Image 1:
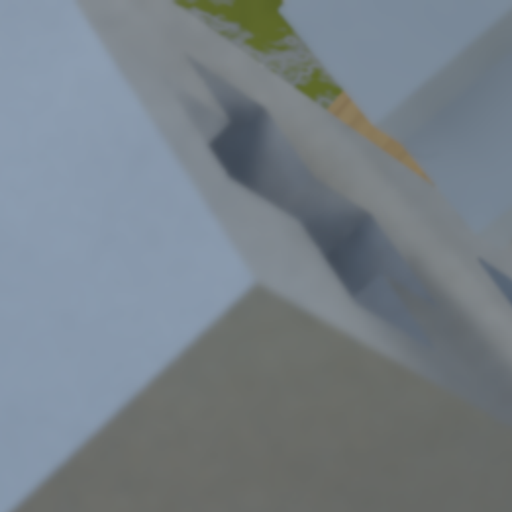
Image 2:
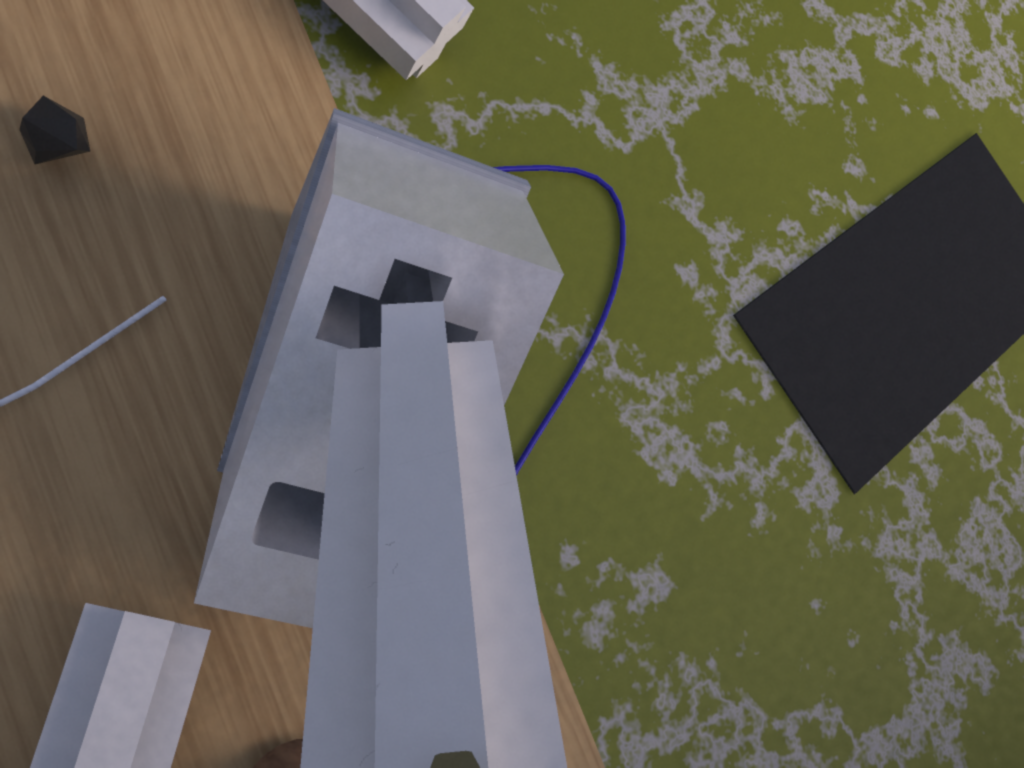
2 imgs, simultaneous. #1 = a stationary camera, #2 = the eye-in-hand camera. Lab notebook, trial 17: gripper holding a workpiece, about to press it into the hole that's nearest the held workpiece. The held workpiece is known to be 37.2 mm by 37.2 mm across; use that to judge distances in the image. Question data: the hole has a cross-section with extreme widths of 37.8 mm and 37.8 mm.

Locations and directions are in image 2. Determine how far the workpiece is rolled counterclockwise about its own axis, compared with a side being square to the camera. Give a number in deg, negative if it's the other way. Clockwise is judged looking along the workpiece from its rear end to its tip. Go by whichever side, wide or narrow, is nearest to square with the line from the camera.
1
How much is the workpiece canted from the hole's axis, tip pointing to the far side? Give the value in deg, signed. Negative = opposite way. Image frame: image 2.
-5
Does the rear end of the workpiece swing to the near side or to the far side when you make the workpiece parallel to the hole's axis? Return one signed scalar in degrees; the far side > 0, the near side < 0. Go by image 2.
-5
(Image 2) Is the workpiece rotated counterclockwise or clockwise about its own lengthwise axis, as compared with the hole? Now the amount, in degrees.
24 deg counterclockwise
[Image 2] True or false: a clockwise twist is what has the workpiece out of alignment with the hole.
False
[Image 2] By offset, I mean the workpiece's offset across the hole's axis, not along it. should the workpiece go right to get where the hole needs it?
no
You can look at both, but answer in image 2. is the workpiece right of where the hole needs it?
yes
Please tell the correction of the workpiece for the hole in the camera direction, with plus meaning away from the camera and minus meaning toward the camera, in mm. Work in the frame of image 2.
-5.1 mm
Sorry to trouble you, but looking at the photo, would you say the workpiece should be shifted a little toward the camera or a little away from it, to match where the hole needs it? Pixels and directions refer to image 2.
toward
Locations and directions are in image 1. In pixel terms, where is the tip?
x=372, y=99
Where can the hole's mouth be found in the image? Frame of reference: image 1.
x=306, y=197
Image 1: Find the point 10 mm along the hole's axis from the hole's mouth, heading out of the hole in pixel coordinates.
x=382, y=126
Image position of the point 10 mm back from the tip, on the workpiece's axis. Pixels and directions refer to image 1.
x=452, y=30
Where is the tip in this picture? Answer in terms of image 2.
x=417, y=370
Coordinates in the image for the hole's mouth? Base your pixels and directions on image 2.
x=397, y=334
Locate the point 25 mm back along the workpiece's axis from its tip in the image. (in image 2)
x=419, y=429
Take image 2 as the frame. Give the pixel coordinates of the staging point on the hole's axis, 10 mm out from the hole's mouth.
x=399, y=352
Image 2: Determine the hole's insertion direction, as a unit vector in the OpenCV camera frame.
[-0.14, -0.47, 0.87]
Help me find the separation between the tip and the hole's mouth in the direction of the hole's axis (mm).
10.2
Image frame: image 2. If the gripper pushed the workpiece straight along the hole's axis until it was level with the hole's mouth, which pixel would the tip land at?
x=415, y=351
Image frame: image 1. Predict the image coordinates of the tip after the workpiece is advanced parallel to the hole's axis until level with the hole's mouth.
x=297, y=171
